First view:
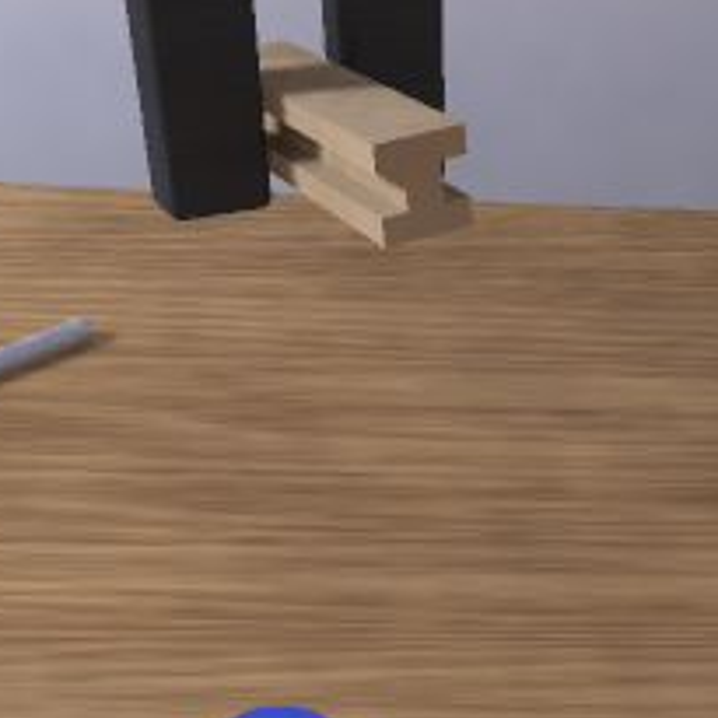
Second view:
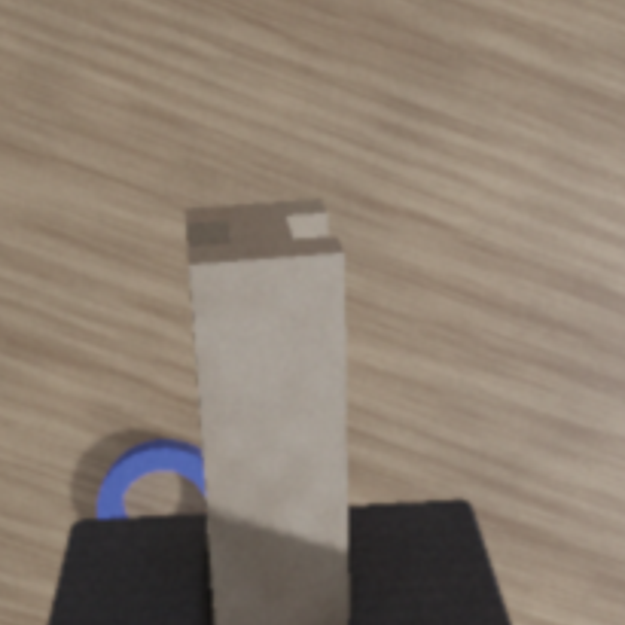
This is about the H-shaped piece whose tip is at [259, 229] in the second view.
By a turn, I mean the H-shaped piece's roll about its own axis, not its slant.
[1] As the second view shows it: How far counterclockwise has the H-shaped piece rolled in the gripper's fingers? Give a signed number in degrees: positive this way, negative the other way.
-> 5
